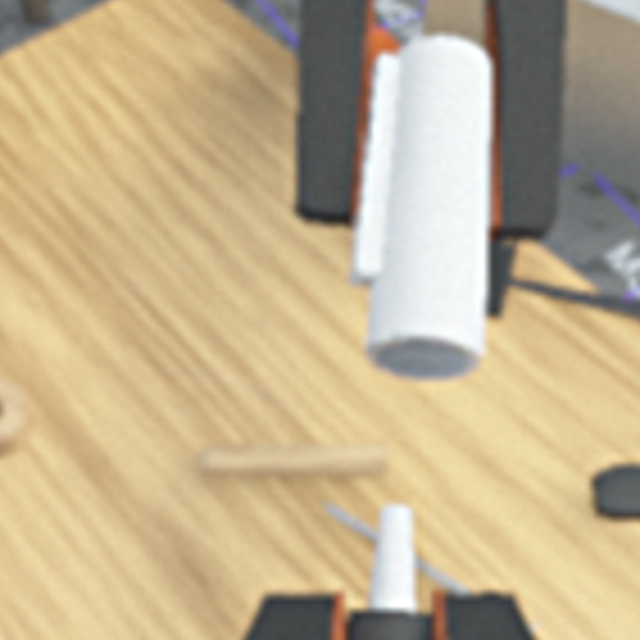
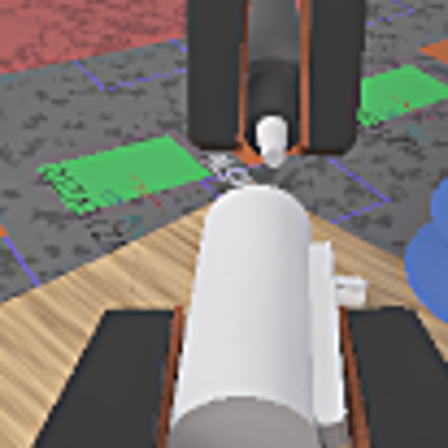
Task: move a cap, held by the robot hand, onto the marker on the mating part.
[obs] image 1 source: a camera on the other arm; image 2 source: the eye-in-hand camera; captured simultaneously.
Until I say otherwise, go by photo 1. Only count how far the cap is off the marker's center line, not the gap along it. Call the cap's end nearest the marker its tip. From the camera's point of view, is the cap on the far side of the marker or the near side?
The far side
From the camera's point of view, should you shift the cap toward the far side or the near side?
The near side
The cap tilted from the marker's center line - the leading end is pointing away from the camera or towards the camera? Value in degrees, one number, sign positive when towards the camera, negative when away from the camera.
+3
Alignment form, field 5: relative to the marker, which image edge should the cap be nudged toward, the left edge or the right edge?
Left edge
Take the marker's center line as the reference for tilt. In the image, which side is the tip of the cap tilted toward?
Left
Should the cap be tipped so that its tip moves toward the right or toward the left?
Its tip should move toward the right.
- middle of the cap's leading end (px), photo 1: (423, 360)
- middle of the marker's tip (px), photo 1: (396, 509)
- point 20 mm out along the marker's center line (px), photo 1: (404, 326)
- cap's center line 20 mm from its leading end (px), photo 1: (433, 204)
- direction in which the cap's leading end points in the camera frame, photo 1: [-0.09, 0.76, -0.64]
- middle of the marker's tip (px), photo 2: (273, 158)
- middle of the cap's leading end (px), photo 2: (257, 230)
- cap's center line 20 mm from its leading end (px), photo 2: (251, 322)
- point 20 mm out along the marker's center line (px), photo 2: (278, 221)
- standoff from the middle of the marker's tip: 17.2 mm
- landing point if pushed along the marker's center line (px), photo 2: (256, 175)
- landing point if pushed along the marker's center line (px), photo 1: (416, 516)
